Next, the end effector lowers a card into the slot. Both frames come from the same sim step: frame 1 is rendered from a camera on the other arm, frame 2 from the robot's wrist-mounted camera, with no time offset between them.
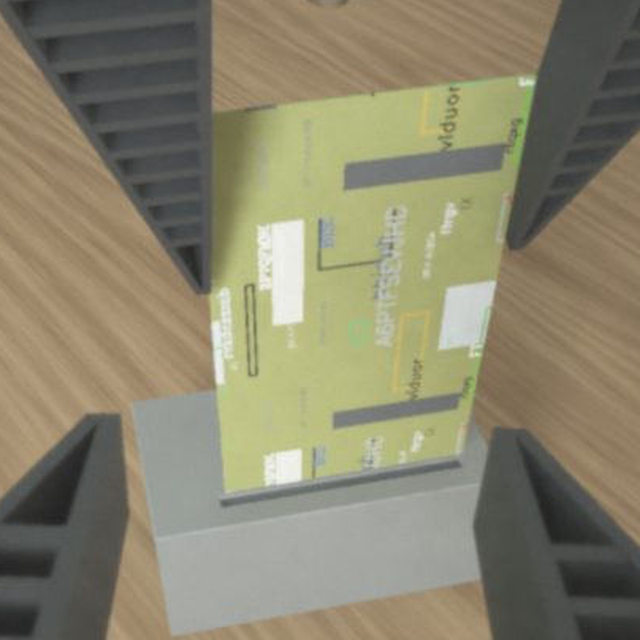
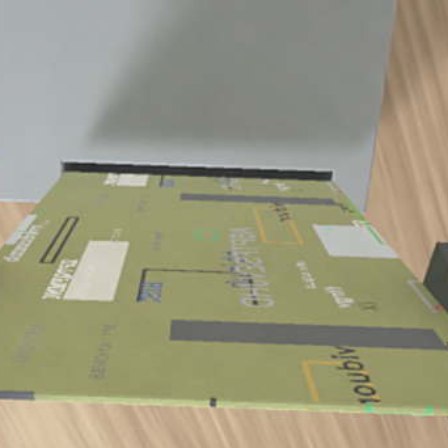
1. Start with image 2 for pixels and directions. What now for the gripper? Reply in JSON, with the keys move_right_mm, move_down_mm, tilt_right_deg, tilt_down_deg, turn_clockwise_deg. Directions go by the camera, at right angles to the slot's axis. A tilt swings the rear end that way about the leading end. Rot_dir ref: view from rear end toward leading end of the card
{"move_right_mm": -0.2, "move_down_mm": -0.5, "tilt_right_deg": 0, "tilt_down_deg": 0, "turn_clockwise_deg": 0}
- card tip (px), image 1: [345, 471]
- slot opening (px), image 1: [342, 481]
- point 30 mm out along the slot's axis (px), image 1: [349, 382]
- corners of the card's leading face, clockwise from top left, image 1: [231, 489], [455, 452], [456, 454], [231, 492]
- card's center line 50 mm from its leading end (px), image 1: [356, 286]
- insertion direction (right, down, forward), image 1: [0.01, 0.62, 0.78]
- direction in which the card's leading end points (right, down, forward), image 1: [0.01, 0.62, 0.78]
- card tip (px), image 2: [199, 178]
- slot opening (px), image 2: [197, 172]
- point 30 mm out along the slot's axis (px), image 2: [199, 210]
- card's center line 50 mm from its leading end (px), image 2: [202, 261]
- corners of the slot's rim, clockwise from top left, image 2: [62, 162], [333, 171], [332, 183], [63, 173]
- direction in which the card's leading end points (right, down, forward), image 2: [0.02, -0.40, 0.92]
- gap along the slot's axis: 3.6 mm
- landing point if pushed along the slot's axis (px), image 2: [198, 175]
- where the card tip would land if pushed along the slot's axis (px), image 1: [344, 482]
